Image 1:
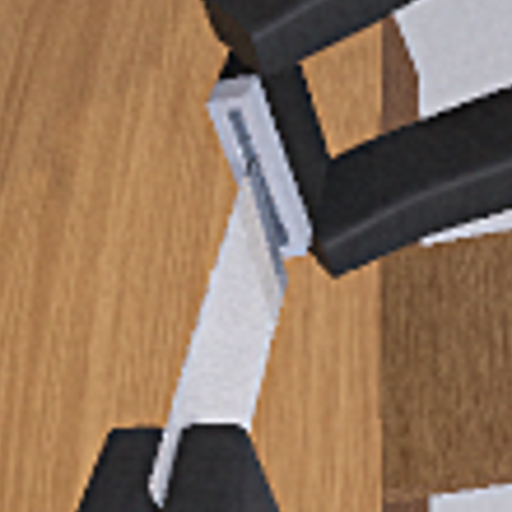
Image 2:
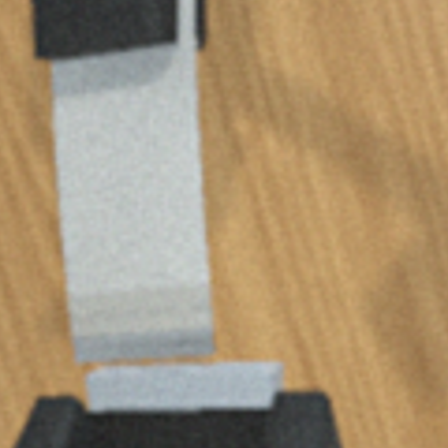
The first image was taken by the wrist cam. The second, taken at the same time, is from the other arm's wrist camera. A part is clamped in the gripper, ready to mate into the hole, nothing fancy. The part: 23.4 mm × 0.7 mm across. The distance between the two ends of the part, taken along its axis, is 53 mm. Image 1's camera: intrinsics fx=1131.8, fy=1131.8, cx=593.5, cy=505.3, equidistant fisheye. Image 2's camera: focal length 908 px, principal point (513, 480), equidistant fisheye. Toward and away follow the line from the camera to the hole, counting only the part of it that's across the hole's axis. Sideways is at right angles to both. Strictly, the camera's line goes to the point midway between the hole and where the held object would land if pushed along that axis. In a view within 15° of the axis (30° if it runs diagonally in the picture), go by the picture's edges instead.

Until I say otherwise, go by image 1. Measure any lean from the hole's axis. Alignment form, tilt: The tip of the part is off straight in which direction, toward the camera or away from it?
The tip is off straight by 3° toward the camera.

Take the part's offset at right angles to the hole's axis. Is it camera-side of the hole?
No.

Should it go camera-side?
Yes.

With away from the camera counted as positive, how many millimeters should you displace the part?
-5.0 mm

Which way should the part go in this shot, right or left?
It should go left.

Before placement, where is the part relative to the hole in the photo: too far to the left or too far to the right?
It's too far to the right.

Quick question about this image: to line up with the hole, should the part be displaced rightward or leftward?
It should be displaced leftward.

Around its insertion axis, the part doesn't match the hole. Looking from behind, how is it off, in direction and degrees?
Clockwise by 6°
